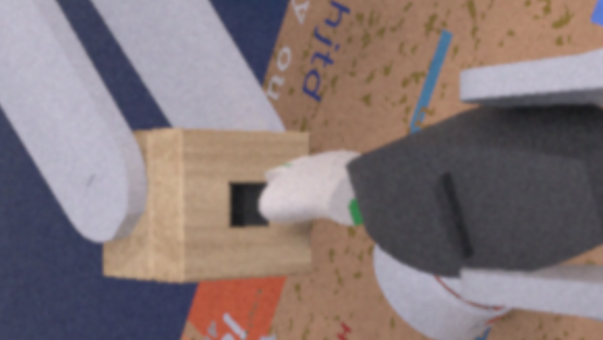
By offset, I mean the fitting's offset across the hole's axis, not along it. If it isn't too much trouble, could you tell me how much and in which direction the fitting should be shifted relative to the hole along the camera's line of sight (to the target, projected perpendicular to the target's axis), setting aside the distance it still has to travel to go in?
1.8 mm toward the camera
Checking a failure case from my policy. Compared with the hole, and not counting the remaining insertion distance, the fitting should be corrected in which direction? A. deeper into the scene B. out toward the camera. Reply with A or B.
B
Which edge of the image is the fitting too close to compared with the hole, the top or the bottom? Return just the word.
top
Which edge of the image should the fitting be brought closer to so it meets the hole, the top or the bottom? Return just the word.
bottom
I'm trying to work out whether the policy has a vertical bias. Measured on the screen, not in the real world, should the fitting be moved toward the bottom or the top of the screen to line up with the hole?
Bottom
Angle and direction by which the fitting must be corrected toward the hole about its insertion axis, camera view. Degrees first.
20° clockwise
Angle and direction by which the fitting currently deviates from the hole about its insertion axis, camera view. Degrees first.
20° counterclockwise
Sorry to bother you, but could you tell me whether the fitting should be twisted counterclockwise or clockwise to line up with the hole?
Clockwise
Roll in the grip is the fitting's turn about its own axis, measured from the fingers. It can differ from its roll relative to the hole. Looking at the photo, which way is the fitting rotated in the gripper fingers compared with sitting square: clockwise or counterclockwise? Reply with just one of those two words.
counterclockwise
